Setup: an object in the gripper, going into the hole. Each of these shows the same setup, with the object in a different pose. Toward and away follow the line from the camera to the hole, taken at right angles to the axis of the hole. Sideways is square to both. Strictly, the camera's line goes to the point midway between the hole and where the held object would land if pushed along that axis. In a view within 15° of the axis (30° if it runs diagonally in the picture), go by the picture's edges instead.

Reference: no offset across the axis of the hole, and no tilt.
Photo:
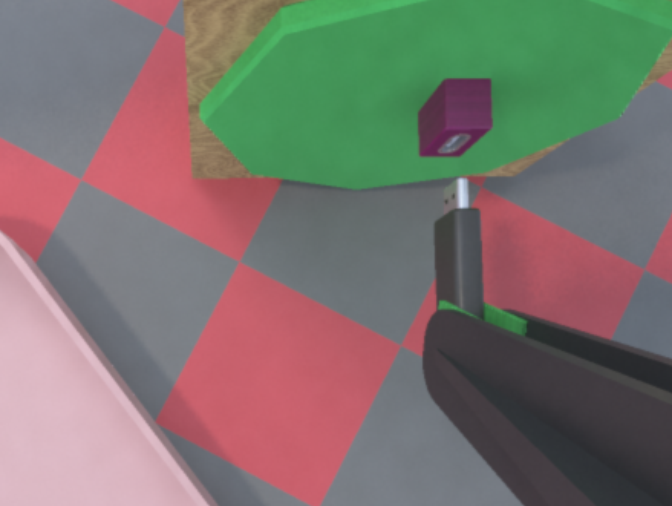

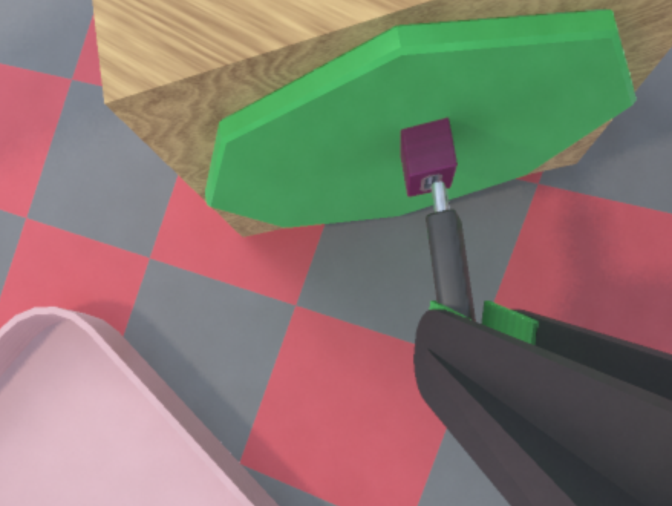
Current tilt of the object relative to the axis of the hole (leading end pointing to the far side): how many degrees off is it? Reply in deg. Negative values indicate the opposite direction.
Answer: +2
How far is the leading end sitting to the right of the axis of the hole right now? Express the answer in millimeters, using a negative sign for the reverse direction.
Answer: +1.5
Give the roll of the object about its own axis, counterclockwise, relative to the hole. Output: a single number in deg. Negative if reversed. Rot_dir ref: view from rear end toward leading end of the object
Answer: +12
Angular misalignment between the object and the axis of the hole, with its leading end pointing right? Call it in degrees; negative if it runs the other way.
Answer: +2
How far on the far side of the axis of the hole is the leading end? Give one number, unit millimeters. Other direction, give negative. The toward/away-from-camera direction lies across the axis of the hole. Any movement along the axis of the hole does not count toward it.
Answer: -1.5
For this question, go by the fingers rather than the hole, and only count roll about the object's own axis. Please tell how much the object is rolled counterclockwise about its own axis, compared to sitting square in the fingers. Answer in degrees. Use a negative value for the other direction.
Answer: +31
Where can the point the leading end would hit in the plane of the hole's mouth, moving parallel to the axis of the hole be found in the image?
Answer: (437, 178)

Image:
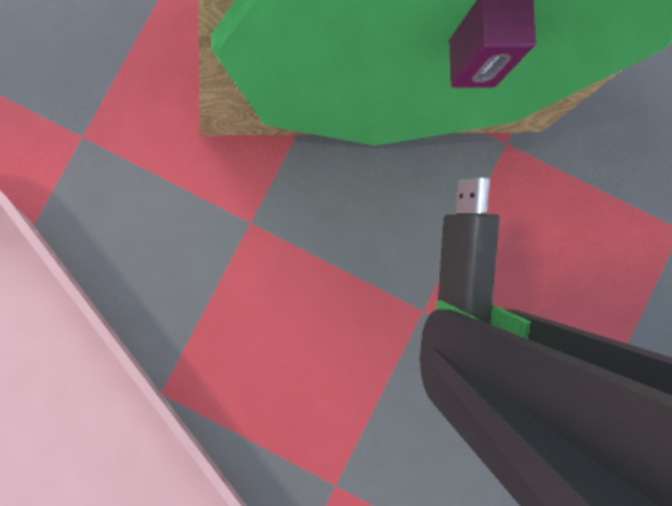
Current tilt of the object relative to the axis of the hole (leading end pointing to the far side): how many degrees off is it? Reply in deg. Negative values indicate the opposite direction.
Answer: -15
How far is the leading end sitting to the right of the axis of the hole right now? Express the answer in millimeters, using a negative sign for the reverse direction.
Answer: -4.0
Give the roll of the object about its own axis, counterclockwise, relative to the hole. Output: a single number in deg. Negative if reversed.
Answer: -10
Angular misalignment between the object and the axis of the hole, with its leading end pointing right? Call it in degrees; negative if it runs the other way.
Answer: +7
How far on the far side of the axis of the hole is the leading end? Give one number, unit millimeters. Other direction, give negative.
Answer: +1.1
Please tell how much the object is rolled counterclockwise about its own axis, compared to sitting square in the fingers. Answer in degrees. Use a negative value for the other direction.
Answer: -10
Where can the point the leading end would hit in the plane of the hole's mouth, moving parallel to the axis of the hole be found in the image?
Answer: (469, 76)

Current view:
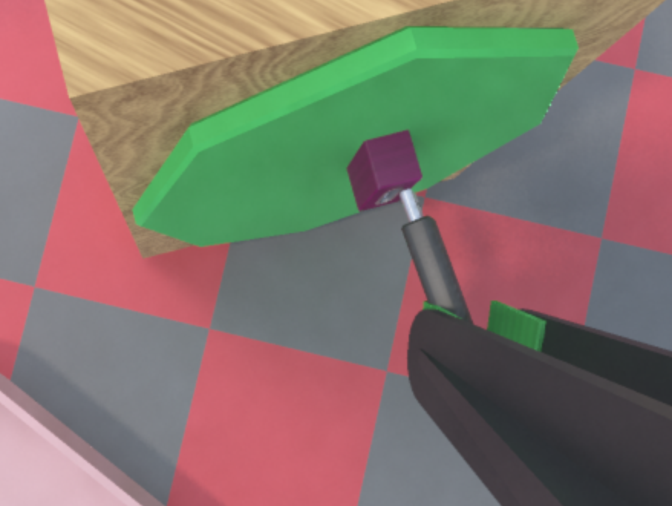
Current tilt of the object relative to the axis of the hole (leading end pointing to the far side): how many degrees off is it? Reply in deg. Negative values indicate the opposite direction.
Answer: -2
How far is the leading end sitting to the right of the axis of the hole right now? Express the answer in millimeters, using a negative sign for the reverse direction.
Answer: +3.7
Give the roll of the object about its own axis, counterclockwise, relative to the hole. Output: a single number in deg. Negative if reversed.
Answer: +30
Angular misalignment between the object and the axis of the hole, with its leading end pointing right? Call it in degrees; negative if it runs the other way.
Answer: -4
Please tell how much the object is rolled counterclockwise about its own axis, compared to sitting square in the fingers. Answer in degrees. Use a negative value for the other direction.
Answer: +30
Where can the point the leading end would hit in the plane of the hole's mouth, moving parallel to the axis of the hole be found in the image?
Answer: (406, 190)

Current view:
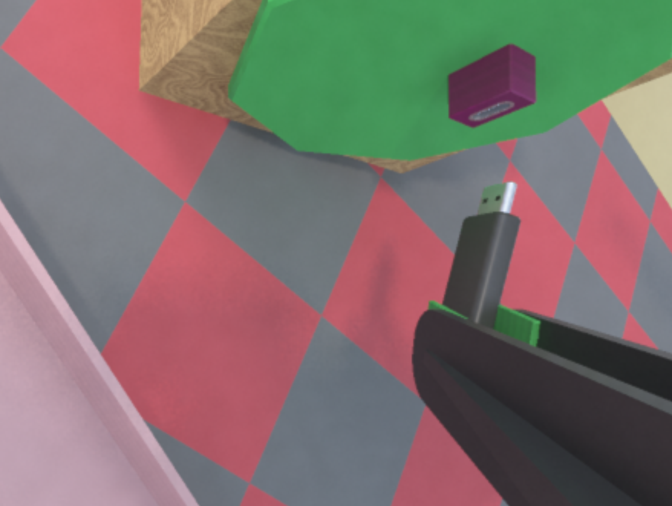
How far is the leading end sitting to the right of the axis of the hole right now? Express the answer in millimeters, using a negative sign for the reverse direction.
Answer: +1.6
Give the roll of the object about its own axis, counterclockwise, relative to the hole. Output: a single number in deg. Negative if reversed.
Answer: +15
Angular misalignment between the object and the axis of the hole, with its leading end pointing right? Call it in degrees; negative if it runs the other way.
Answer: +14
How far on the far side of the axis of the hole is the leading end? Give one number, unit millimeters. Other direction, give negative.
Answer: -7.8
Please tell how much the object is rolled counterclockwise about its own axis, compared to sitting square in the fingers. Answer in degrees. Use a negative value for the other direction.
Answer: -16
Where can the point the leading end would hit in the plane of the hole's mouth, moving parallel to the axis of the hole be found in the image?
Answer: (498, 94)

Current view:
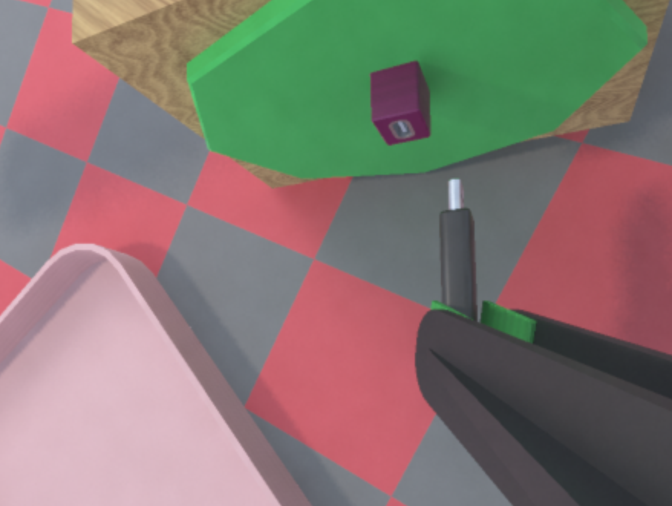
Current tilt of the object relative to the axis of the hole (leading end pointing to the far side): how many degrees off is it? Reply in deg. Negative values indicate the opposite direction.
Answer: 0
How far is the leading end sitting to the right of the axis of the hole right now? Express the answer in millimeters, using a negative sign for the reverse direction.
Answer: +10.6
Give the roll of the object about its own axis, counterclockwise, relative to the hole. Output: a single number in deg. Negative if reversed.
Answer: -1
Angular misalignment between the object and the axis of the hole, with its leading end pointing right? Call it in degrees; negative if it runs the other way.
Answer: 0
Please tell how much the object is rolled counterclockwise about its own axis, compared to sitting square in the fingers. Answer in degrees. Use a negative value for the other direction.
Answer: +29
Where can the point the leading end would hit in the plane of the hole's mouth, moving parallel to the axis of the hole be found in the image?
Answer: (453, 127)

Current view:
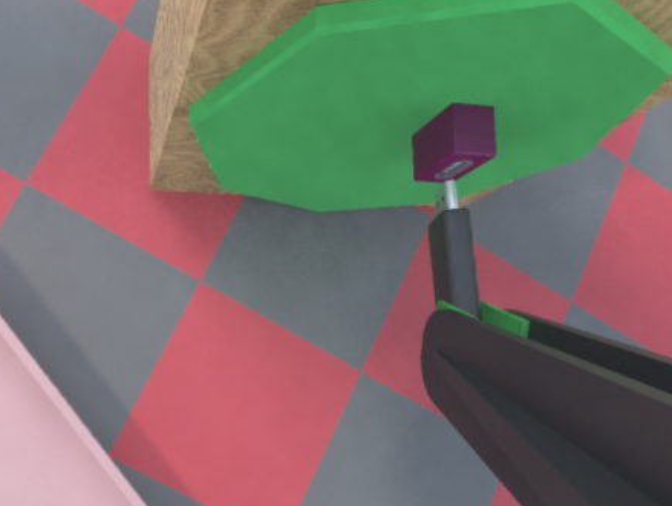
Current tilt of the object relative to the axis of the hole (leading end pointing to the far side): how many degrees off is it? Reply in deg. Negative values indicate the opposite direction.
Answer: 0
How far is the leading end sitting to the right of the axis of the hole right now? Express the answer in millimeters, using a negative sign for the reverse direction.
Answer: -1.9
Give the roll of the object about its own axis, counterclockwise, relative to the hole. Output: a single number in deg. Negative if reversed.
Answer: +16
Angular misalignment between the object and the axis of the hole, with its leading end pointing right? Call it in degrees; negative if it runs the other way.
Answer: -3
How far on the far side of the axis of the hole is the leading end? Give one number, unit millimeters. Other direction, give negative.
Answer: +3.1
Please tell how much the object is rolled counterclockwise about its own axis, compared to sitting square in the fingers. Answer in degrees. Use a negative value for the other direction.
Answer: +5
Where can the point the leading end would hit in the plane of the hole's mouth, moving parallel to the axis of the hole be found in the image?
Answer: (444, 176)

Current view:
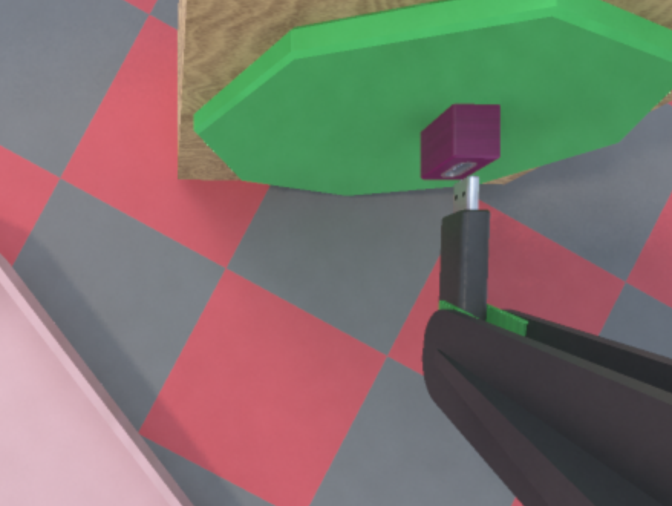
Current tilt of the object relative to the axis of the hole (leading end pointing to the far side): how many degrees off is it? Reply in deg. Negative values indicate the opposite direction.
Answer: -3
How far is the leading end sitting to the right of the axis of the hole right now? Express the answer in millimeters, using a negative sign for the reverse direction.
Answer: +1.6
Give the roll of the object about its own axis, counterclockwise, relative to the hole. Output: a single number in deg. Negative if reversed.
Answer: +3
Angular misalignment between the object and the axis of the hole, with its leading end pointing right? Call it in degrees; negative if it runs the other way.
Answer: +2
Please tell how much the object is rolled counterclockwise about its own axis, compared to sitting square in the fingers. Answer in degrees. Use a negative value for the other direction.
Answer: 0
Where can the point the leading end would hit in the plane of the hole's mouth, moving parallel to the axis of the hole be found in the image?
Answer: (466, 168)
